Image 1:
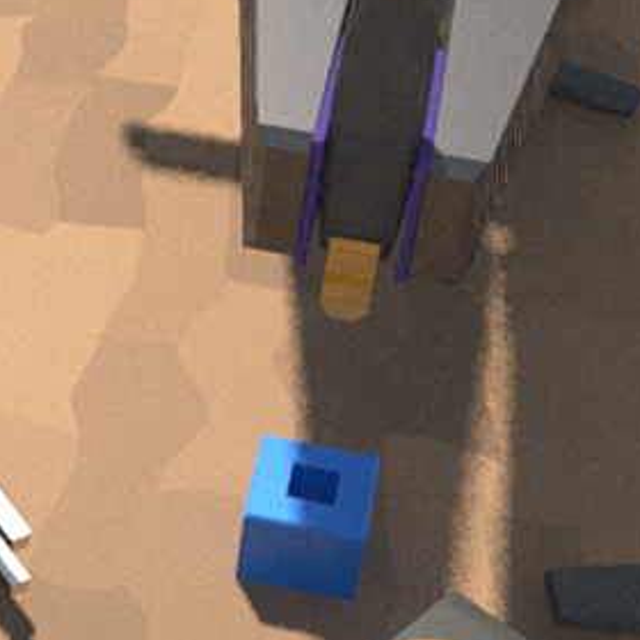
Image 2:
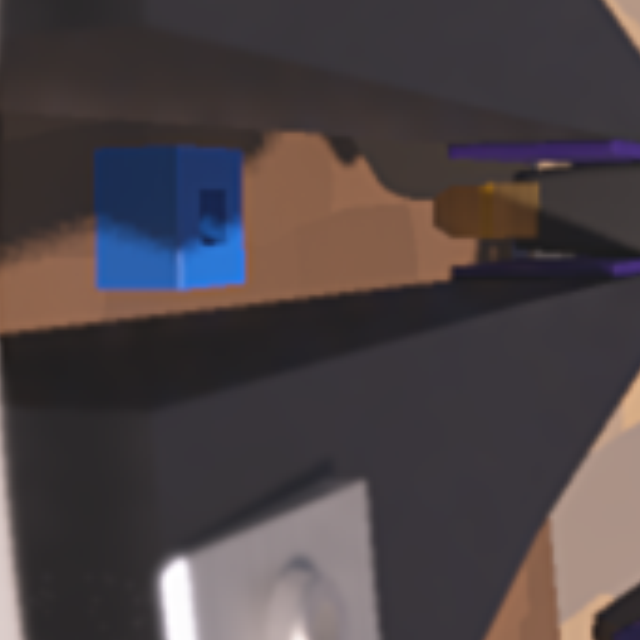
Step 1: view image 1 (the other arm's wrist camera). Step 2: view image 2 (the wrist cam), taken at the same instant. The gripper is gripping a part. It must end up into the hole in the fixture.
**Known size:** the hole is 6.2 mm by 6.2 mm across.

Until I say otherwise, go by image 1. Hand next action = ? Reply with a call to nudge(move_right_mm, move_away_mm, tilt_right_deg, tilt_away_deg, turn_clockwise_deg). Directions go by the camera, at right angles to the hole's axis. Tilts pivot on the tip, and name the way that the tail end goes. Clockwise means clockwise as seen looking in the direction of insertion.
nudge(0.0, 0.0, 0, 0, 0)
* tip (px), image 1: (343, 312)
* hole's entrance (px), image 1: (313, 484)
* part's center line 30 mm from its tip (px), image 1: (382, 91)
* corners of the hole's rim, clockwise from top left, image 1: (292, 462), (340, 472), (334, 506), (285, 496)
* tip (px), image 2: (437, 212)
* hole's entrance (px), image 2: (213, 216)
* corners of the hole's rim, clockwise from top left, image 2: (199, 188), (225, 188), (226, 244), (200, 245)
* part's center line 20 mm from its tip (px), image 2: (614, 208)
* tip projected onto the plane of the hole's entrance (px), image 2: (213, 216)
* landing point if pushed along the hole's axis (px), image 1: (313, 484)
